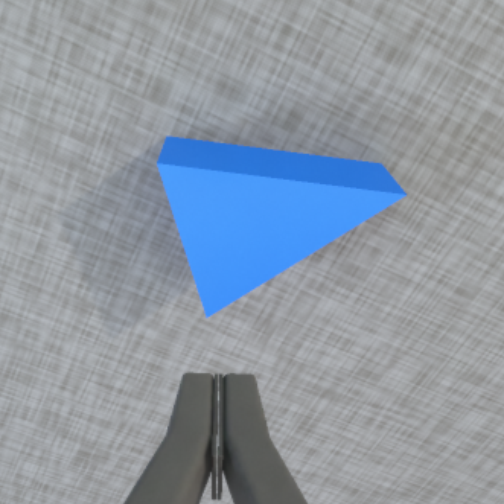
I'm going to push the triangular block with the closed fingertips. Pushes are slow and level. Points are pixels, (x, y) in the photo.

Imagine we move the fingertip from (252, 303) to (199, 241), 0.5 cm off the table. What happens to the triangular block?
It slides, and turns clockwise by about 30° (seen from above).
